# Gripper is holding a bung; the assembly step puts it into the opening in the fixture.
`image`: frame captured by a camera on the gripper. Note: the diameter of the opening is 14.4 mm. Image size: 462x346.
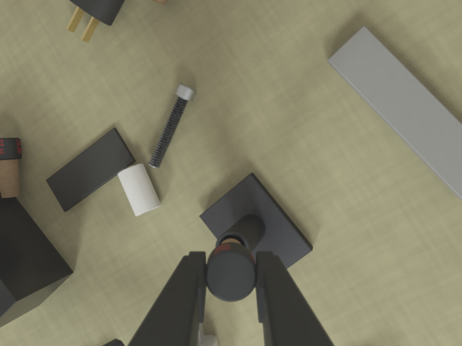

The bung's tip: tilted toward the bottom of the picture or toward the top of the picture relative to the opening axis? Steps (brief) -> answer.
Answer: Tip at (231, 250)
30 mm back along its center line: (231, 267)
If it were straight, that would be at (211, 271)
The difference has a component of 4.7 px toward the top of the picture
At about 2.45 px/mm, that's 4.7 / 2.45 = 1.9 mm
Its tail end leans asin(1.9 / 30) = 4° that way, so its tip points toward the bottom of the picture
Answer: Down
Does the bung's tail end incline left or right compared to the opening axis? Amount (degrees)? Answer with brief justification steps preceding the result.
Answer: Tip at (231, 250)
30 mm back along its center line: (231, 267)
If it were straight, that would be at (211, 271)
The difference has a component of 19.1 px right
At about 2.43 px/mm, that's 19.1 / 2.43 = 7.9 mm
Its tail end leans asin(7.9 / 30) = 15° that way, so its tip points left
Answer: 15 degrees right
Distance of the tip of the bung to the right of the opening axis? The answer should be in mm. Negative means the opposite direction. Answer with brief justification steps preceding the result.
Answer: Tip at (231, 250), opening at (232, 249)
Gap along the axis ≈ 5.4 mm
Pushed straight in, it lands at (233, 247)
Its miss has a component of 1.9 px right
Scale that way ≈ 1.99 px/mm
Offset = 1.9 / 1.99 = 1.0 mm
Answer: 1.0
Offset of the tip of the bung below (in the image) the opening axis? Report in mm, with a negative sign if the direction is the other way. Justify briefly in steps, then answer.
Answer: Tip at (231, 250), opening at (232, 249)
Gap along the axis ≈ 5.4 mm
Pushed straight in, it lands at (233, 247)
Its miss has a component of 2.0 px toward the top of the picture
Scale that way ≈ 2.01 px/mm
Offset = 2.0 / 2.01 = 1.0 mm
Answer: -1.0
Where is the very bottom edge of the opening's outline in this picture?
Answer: (232, 263)
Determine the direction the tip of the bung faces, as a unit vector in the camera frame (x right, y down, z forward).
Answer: [0.00, -0.03, 1.00]
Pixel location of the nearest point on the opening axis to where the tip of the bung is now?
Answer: (229, 252)
